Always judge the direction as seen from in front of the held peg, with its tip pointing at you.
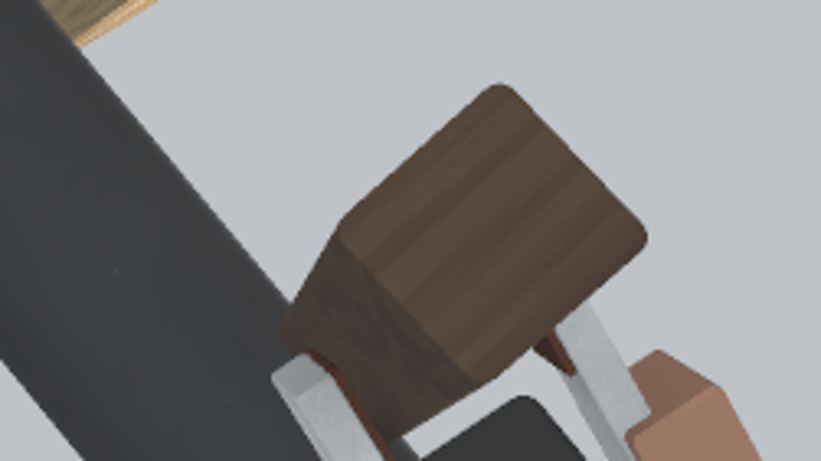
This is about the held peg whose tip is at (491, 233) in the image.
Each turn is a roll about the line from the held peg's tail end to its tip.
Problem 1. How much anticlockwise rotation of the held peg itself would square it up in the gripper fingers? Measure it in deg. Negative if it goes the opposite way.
-7
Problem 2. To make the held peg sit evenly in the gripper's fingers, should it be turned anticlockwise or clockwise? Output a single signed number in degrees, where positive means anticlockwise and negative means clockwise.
-7
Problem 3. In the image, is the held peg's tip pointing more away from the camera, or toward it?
Toward
